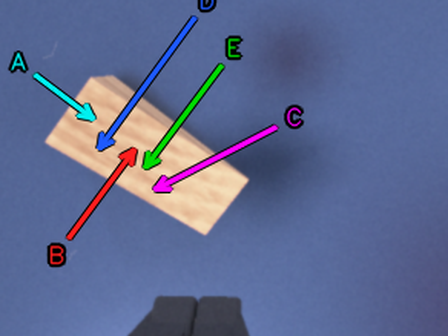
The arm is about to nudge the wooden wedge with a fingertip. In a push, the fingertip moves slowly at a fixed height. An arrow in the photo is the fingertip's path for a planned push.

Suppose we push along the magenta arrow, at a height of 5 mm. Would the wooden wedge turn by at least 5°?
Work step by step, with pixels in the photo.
The push goes from (275, 127) to (156, 189).
In the photo, it goes mostly left.
The center of mass is at (136, 145).
The push's line passes below the center of mass.
Pushing left, below the center of mass, turns it clockwise.
Answer: Yes
